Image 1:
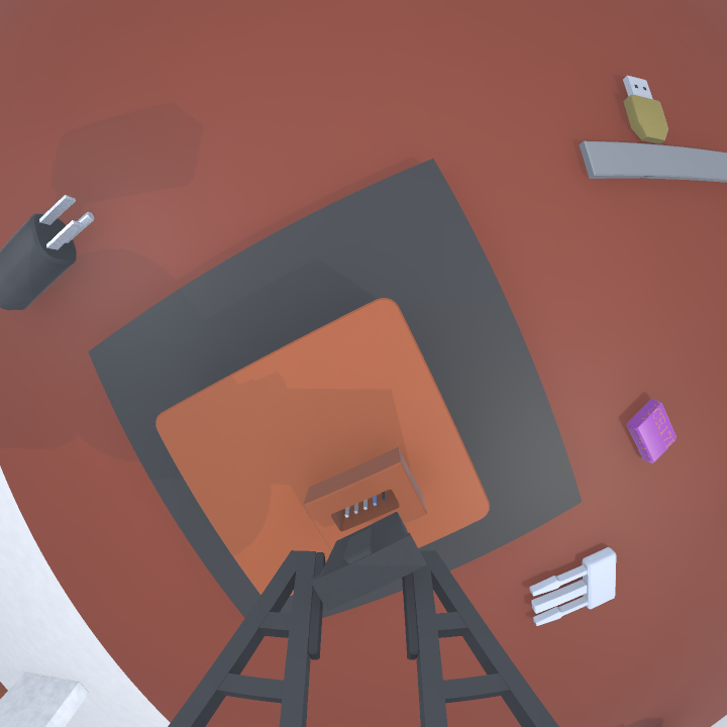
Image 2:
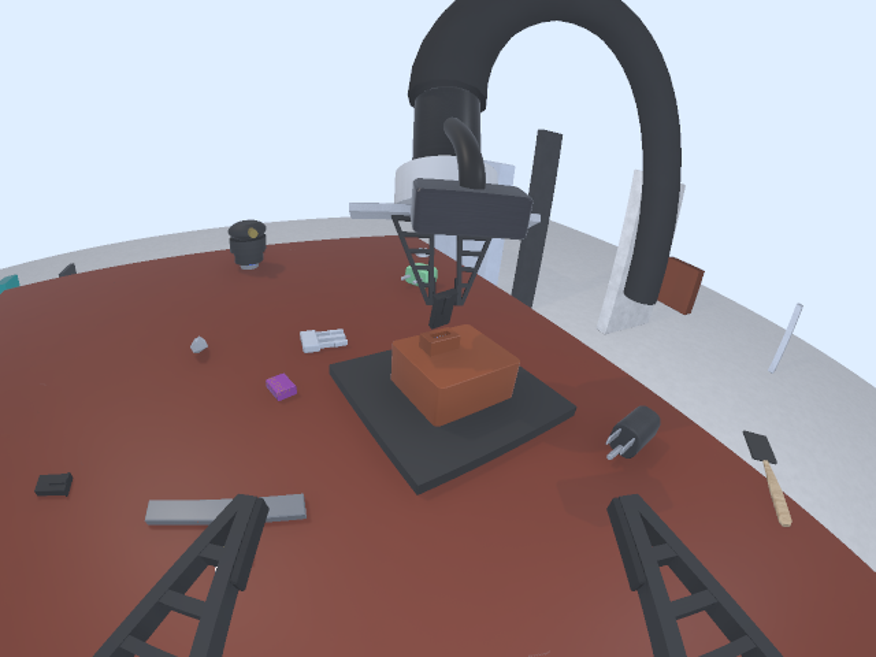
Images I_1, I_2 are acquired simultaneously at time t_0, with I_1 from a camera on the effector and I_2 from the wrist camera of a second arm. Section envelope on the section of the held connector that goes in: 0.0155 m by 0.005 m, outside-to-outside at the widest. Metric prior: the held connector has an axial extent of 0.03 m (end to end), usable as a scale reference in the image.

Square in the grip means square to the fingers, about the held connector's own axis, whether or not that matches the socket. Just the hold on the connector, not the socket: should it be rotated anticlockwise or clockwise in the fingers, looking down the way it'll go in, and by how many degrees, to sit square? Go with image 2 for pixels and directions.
Clockwise, 27°
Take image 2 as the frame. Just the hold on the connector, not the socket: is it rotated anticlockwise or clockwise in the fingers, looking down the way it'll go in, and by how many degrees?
Anticlockwise, 27°
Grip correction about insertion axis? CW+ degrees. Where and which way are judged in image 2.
+27°
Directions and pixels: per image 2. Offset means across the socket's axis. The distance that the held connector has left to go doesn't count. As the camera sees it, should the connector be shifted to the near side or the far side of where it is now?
the near side
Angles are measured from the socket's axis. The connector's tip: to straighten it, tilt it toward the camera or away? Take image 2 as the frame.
Toward, by 18°.
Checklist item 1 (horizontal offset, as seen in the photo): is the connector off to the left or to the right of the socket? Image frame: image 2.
Left
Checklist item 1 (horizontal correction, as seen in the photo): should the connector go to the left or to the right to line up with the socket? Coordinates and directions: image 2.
Right
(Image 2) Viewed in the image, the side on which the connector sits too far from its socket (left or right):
Left
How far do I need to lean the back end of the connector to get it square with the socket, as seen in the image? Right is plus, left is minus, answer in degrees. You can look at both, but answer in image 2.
-5°
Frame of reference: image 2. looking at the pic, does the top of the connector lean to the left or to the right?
right
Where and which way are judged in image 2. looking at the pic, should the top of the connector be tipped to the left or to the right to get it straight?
left
